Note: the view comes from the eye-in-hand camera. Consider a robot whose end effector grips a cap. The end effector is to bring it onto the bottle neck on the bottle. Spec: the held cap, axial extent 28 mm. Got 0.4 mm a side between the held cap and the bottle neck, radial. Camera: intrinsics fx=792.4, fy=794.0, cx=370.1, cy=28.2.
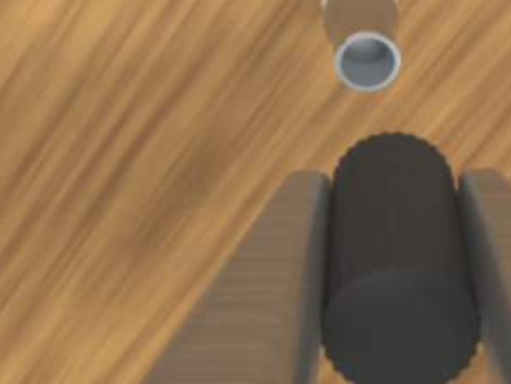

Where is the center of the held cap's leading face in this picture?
(392, 186)

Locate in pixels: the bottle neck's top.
(367, 62)

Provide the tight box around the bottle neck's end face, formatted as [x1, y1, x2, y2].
[334, 32, 400, 92]

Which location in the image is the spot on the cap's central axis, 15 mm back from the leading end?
(396, 254)

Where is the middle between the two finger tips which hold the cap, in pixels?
(393, 187)

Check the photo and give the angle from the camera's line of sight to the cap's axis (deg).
31 deg

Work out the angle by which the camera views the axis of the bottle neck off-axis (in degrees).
27 deg

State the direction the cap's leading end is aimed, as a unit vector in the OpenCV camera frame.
[0.00, -0.34, 0.94]

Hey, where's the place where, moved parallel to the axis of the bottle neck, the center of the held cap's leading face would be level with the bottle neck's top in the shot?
(372, 60)

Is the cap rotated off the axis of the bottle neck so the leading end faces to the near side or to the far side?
Far side

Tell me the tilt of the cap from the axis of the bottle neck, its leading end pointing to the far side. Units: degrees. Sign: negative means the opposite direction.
5
